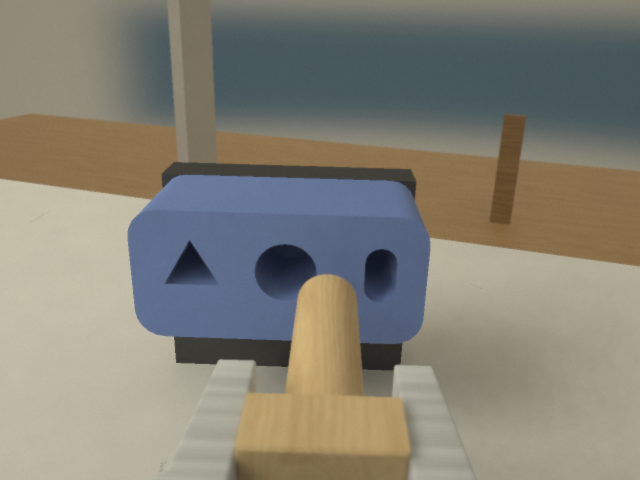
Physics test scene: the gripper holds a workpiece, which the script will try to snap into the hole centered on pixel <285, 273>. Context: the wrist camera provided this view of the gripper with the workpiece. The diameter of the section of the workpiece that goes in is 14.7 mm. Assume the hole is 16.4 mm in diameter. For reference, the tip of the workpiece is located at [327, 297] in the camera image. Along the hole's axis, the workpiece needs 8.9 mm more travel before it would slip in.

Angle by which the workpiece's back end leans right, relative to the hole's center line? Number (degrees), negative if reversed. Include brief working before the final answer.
Tip at [327, 297]
50 mm back along its center line: [323, 431]
If it were straight, that would be at [323, 431]
The difference has a component of 0.0 px left
At about 5.84 px/mm, that's 0.0 / 5.84 = 0.0 mm
Its back end leans asin(0.0 / 50) = 0° that way
So: 0

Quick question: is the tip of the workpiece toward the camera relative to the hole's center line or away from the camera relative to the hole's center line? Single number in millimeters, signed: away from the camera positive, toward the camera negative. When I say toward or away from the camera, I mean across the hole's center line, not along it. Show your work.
Tip at [327, 297], hole at [285, 273]
Gap along the axis ≈ 8.9 mm
Pushed straight in, it lands at [327, 282]
Its miss has a component of 4.5 px away from the camera
Scale that way ≈ 3.43 px/mm
Offset = 4.5 / 3.43 = 1.3 mm
So: 1.3

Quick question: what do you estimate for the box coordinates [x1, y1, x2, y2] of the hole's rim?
[254, 244, 316, 300]

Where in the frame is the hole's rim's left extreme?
[254, 269]

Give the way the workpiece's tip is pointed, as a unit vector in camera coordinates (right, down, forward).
[0.03, -0.37, 0.93]

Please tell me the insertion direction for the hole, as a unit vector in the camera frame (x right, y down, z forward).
[0.03, -0.37, 0.93]

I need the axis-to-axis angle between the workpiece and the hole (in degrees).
0
